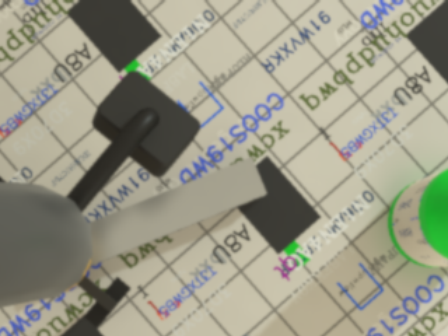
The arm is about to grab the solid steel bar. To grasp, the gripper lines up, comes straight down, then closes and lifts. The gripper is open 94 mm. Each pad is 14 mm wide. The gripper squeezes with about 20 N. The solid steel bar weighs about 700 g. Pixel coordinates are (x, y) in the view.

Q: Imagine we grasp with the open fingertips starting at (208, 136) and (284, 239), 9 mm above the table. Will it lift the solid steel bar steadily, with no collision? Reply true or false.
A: false
